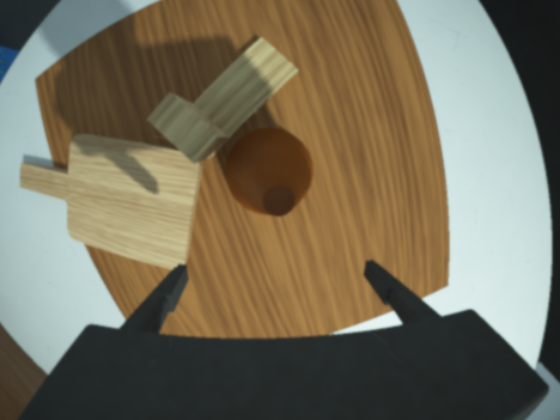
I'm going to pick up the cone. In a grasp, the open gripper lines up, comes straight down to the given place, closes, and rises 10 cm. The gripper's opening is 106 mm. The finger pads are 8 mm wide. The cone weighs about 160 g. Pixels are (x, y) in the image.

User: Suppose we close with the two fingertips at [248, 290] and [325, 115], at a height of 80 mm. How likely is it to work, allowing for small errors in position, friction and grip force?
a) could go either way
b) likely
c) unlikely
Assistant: a
